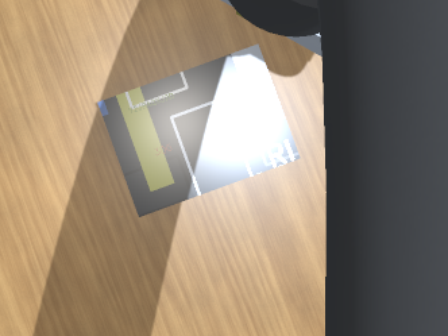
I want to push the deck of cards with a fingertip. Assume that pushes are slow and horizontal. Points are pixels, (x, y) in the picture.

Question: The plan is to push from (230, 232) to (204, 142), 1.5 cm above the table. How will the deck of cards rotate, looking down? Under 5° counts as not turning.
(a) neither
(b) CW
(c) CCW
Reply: a
